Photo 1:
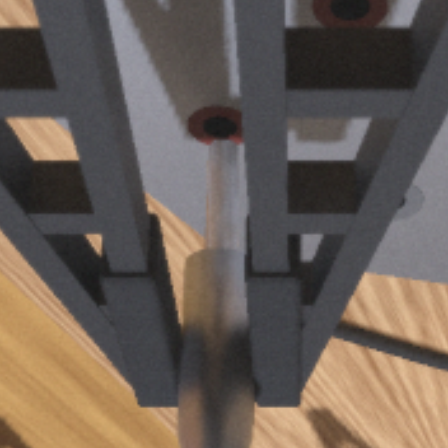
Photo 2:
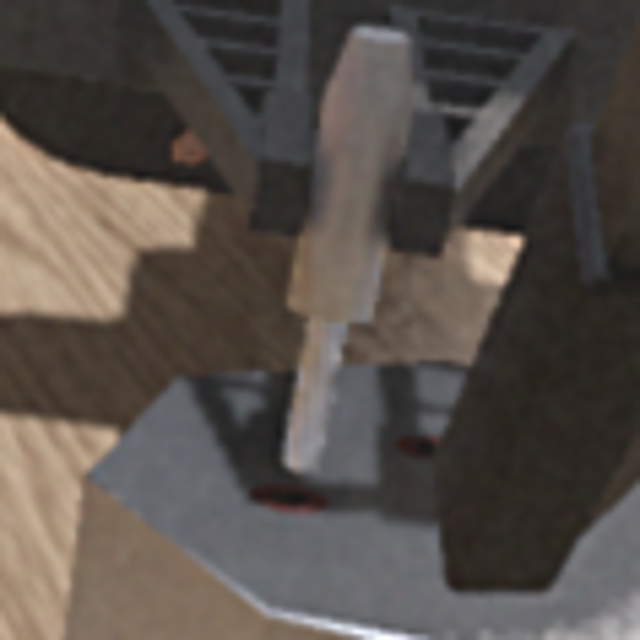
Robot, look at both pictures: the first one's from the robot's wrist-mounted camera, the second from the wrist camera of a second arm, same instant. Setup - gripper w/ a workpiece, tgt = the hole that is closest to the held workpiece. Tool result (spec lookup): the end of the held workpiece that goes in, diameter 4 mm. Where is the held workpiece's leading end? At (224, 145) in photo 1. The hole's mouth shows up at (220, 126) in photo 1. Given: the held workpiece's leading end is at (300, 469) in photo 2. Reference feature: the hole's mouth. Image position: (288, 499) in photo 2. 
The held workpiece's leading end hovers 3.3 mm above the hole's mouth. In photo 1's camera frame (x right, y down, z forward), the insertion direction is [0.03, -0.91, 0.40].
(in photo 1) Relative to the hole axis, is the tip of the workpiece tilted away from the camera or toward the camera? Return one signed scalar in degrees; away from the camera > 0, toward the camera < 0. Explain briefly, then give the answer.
If it were straight, the workpiece would be seen about 54° from end-on
It's seen about 54° from end-on
Its rear end leans 54 - 54 = 0°
Answer: 0
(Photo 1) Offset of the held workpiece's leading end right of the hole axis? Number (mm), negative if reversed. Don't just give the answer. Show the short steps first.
Tip at (224, 145), hole at (220, 126)
Gap along the axis ≈ 3.3 mm
Pushed straight in, it lands at (225, 124)
Its miss has a component of 5.5 px right
Scale that way ≈ 7.73 px/mm
Offset = 5.5 / 7.73 = 0.7 mm
Answer: 0.7
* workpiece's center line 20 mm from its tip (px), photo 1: (220, 280)
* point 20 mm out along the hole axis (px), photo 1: (210, 260)
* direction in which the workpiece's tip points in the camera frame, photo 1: [0.00, -0.91, 0.41]
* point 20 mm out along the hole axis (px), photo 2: (315, 322)
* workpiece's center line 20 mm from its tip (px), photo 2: (333, 291)
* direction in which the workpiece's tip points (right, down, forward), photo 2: [-0.11, 0.91, 0.39]
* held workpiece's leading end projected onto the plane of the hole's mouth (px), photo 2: (295, 498)
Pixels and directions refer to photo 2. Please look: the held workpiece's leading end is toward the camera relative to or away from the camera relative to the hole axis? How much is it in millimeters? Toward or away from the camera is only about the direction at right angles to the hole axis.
0.7 mm away
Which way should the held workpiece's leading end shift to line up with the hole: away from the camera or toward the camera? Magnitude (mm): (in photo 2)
0.7 mm toward
